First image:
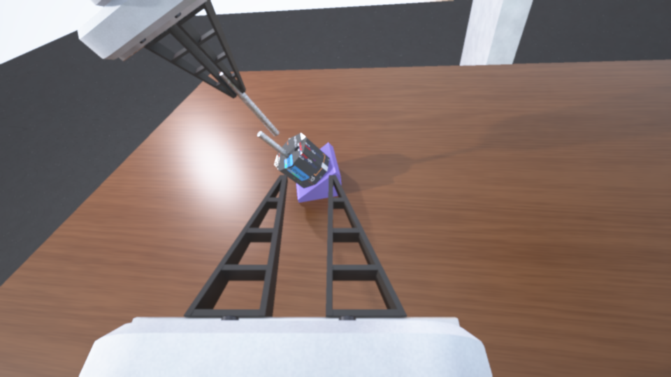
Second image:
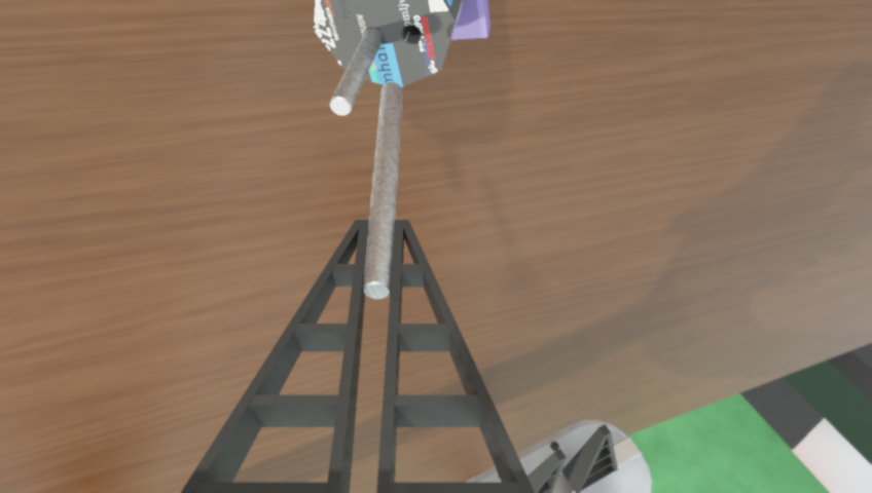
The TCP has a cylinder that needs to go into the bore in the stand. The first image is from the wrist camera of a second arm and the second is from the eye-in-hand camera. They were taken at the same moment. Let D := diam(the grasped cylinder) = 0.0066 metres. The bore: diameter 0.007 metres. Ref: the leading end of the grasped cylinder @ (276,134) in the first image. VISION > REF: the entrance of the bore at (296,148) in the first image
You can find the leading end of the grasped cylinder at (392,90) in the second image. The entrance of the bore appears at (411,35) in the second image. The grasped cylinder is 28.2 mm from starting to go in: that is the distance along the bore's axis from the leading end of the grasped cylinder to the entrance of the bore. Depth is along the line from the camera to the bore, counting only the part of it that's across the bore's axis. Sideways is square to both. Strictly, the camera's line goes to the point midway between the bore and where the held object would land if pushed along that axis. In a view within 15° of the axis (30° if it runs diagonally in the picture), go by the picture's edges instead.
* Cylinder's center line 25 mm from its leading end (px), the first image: (261,116)
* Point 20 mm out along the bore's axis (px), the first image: (283,137)
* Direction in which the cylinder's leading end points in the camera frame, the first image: [0.47, 0.55, 0.70]
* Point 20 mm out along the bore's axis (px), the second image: (398,68)
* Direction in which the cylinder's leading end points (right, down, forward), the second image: [0.00, -0.78, 0.63]
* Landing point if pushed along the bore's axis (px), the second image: (411,41)
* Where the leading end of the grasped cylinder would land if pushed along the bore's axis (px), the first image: (296,150)

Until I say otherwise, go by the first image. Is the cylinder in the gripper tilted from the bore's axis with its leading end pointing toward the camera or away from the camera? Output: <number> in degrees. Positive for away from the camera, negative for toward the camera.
+7

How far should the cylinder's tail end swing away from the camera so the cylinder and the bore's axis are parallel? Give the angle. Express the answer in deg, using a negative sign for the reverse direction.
+7

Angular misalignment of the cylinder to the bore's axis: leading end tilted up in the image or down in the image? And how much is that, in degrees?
8° down

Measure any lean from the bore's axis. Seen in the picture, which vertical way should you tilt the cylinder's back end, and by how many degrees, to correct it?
Down, 8°

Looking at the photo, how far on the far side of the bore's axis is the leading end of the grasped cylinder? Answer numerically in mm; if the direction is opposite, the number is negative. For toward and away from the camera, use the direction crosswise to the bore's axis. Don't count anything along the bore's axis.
-2.0

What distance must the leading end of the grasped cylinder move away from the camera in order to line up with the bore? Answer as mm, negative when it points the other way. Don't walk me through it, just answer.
+2.0
